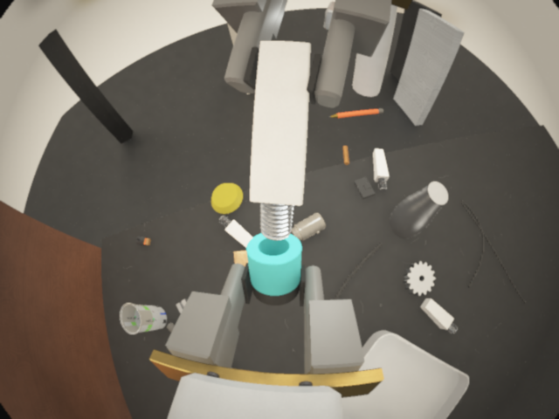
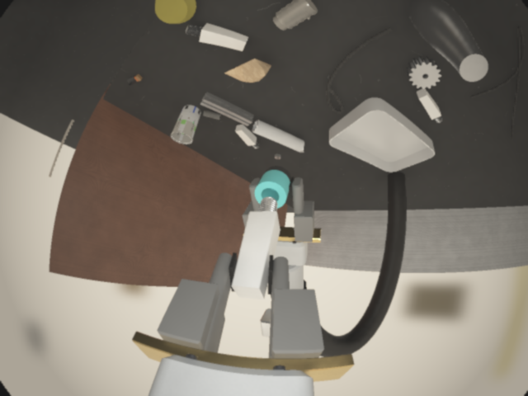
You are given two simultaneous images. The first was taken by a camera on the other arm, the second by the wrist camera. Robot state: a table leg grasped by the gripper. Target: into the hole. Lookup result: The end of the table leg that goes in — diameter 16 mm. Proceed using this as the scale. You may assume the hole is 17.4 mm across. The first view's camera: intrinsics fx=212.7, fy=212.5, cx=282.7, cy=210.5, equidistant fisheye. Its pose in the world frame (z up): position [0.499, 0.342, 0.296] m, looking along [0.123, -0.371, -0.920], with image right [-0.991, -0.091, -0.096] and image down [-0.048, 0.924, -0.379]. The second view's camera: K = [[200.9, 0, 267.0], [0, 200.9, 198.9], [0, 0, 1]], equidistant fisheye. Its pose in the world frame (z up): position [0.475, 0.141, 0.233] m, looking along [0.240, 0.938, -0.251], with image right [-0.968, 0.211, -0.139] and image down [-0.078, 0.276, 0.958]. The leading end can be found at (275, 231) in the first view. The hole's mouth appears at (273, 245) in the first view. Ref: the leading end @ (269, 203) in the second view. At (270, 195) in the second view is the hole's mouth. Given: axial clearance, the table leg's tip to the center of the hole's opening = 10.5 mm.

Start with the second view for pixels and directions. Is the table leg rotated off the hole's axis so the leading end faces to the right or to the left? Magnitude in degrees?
6.1 deg left

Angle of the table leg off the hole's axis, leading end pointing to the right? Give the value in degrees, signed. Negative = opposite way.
-6.1

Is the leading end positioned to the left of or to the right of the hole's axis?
Right

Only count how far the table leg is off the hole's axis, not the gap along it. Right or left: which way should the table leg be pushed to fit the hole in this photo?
It should be pushed to the left.
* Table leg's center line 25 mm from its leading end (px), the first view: (277, 187)
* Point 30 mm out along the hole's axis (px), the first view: (271, 195)
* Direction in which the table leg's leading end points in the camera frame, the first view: [-0.06, 0.84, 0.54]
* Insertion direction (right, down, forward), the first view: [0.01, 0.89, 0.46]
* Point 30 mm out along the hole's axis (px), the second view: (261, 215)
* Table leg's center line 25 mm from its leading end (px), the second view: (264, 223)
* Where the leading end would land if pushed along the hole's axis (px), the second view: (271, 197)
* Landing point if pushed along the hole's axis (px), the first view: (276, 247)
